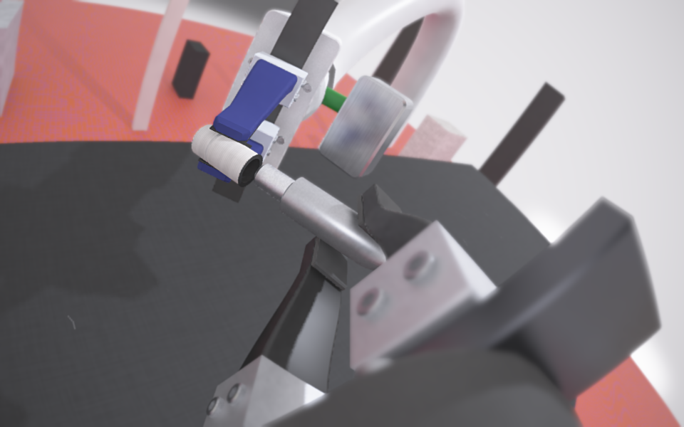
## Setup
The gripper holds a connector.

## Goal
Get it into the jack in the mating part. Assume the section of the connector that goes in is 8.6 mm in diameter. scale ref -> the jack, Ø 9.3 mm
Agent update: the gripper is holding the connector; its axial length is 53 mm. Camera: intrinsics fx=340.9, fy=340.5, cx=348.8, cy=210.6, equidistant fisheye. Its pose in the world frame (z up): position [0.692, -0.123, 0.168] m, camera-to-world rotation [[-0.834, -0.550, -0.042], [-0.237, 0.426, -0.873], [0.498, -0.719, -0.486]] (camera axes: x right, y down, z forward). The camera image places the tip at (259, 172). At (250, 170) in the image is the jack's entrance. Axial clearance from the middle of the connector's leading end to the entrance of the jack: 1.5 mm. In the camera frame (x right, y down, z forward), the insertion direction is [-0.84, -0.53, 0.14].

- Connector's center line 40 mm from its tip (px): (358, 239)
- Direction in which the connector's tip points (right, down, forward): [-0.83, -0.54, 0.14]
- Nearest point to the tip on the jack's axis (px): (254, 173)
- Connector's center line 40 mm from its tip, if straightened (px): (359, 237)
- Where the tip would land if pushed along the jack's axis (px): (256, 170)
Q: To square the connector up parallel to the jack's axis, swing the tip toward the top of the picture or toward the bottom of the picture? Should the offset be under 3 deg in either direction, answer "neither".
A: neither
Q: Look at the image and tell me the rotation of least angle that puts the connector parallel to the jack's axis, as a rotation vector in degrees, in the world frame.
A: [0, 0, 1]
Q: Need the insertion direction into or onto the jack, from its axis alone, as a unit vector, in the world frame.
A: [0.98, -0.15, -0.10]
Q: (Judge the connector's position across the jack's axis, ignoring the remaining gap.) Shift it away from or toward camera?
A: Toward
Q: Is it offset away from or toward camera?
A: Away
